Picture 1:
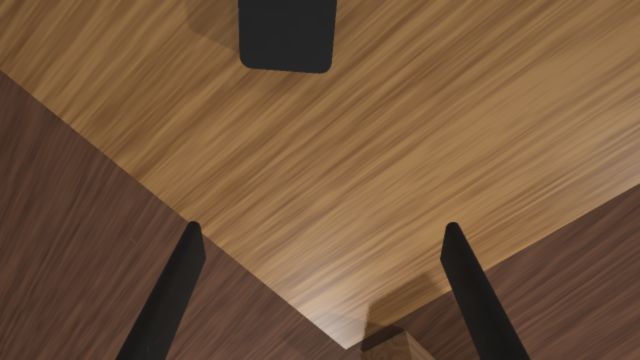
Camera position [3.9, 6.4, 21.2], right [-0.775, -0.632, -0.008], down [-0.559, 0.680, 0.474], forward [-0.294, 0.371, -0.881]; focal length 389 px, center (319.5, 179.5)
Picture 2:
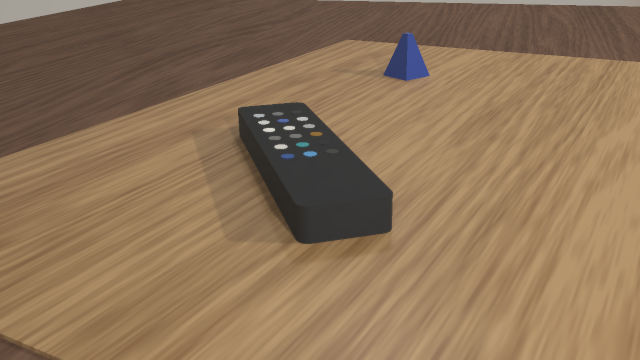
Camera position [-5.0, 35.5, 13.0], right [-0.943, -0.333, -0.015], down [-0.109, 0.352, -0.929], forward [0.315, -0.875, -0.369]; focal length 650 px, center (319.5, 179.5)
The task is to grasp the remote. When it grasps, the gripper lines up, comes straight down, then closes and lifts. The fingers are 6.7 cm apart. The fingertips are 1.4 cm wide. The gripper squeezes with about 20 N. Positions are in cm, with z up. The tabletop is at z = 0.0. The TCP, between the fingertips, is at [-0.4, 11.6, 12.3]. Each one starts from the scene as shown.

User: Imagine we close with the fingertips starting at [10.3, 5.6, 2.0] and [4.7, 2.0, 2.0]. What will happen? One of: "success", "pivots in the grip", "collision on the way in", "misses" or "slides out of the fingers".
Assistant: misses

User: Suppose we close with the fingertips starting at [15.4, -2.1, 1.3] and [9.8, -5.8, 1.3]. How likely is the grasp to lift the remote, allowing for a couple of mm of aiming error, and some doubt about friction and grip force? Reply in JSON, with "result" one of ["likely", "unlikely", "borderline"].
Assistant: {"result": "unlikely"}

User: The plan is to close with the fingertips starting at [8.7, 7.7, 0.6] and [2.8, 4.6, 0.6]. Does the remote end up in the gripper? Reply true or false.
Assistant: true

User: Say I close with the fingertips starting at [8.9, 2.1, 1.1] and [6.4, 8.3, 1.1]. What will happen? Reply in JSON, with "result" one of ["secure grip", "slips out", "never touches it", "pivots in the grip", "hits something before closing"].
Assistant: {"result": "hits something before closing"}
